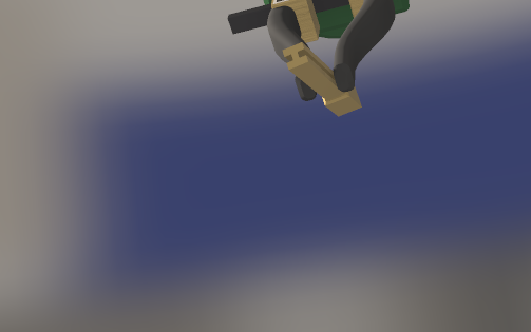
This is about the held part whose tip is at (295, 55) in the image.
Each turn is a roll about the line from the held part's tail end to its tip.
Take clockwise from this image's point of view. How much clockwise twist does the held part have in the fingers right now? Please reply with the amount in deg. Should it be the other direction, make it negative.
-8

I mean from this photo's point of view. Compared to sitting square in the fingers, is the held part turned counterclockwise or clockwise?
counterclockwise

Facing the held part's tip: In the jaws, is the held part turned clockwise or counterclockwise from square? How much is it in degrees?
counterclockwise, 8°
